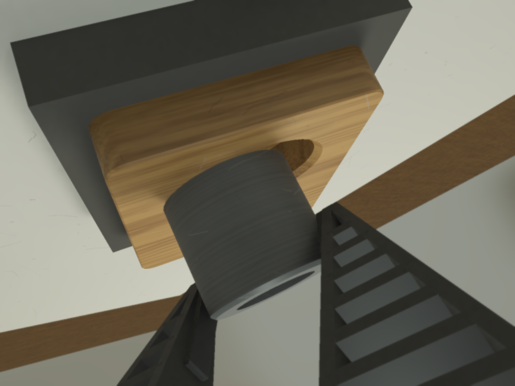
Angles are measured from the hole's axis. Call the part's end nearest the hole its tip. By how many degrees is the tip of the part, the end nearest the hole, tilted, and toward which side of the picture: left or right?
4° to the left
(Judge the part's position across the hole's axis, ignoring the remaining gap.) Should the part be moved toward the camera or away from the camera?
away from the camera
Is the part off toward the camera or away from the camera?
toward the camera
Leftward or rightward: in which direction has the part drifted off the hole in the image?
Leftward
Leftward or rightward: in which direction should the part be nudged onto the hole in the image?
Rightward
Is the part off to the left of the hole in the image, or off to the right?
It's off to the left.
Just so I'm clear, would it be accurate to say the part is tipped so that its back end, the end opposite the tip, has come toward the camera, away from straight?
No
